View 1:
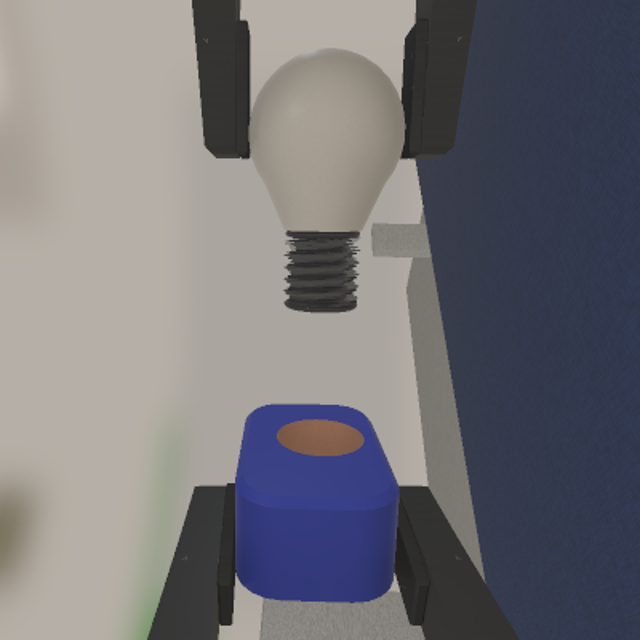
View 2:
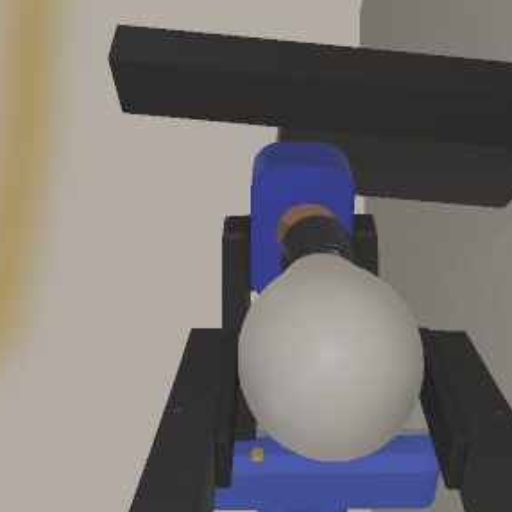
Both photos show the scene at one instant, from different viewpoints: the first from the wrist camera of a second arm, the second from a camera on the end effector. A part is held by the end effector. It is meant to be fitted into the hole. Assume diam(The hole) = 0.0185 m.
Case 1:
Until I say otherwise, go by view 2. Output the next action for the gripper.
Move the part 1.7 mm to the left and 12.0 mm away from the viewer. Then slide it straight in.
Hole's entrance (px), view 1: (320, 436)
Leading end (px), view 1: (320, 306)
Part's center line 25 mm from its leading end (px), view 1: (323, 192)
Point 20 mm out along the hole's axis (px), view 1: (322, 345)
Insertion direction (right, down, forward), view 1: [-0.01, 0.98, 0.20]
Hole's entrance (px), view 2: (308, 232)
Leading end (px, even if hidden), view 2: (316, 244)
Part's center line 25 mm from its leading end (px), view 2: (324, 312)
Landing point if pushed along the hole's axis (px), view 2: (310, 194)
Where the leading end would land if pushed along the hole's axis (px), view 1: (317, 414)
